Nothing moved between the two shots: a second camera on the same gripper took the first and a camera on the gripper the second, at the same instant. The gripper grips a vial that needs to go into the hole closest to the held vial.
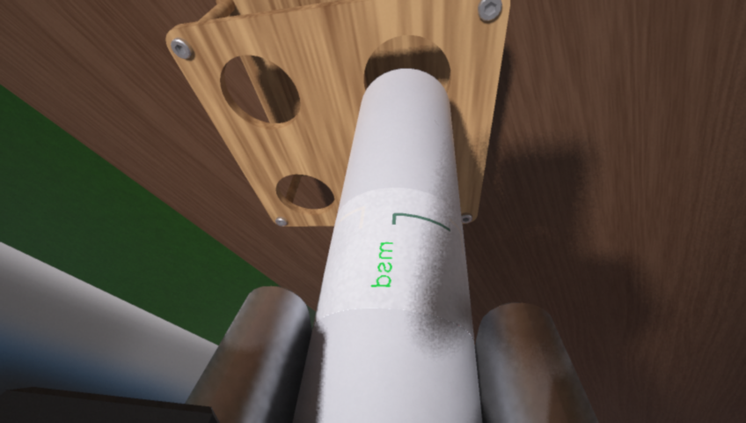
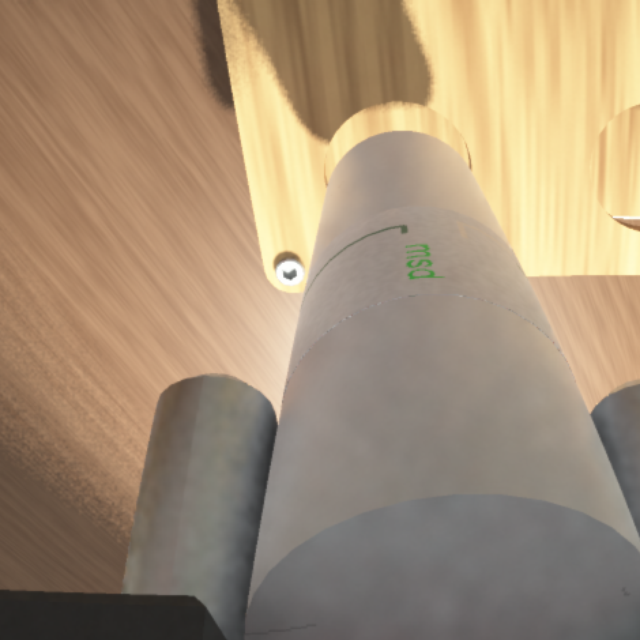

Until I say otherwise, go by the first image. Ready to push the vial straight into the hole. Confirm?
Yes. It's lined up and straight, so guide it straight in.
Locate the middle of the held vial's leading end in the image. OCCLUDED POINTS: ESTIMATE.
x=404, y=110
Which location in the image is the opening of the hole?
x=406, y=81
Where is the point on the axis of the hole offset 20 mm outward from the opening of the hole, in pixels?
x=404, y=115
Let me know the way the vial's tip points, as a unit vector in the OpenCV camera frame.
[0.10, -0.77, 0.63]
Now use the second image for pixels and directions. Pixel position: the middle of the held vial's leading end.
x=402, y=201
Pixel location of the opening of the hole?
x=398, y=171
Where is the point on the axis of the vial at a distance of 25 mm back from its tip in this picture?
x=409, y=251
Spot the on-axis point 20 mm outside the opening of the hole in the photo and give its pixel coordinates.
x=402, y=199
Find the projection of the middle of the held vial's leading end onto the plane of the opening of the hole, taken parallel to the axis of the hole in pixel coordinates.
x=398, y=175
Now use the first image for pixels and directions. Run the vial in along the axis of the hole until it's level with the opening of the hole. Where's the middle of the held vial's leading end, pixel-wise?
x=406, y=79
